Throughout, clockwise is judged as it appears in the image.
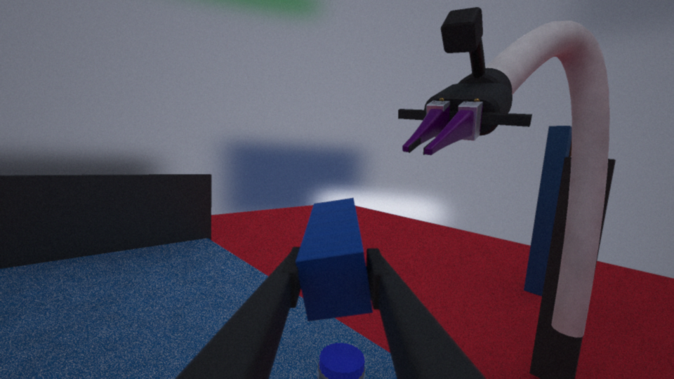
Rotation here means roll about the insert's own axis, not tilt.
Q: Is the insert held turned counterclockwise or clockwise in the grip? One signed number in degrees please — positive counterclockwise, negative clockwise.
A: +10.1
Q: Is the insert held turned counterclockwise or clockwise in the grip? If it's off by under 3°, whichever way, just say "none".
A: Counterclockwise
